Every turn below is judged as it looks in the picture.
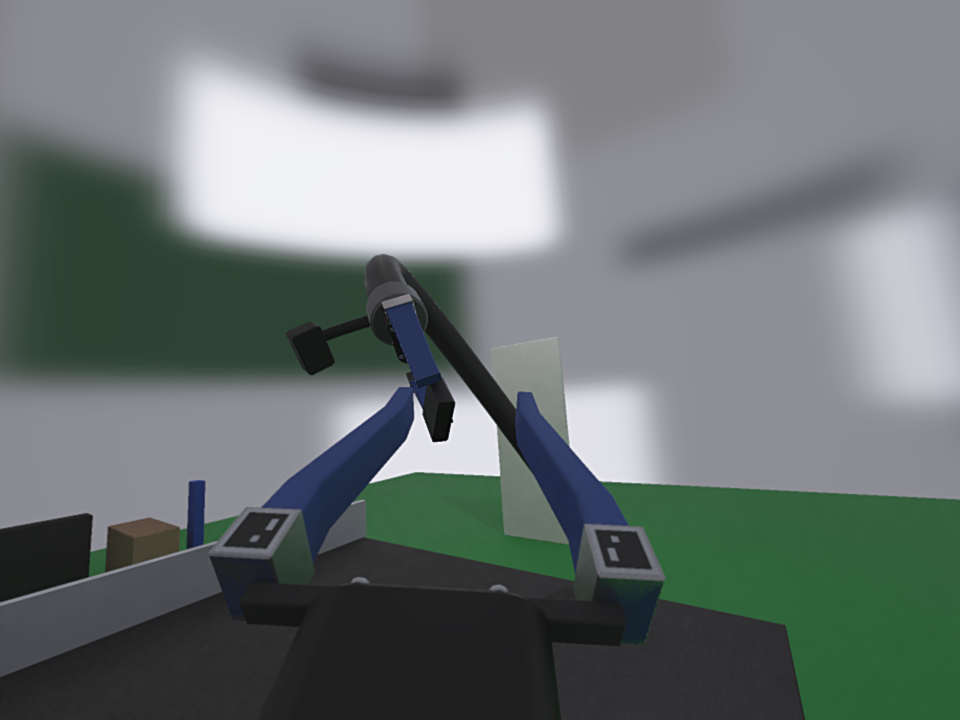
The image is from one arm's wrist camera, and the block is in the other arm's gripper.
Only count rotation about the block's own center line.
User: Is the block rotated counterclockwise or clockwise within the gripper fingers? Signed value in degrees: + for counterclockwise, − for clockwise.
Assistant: -21
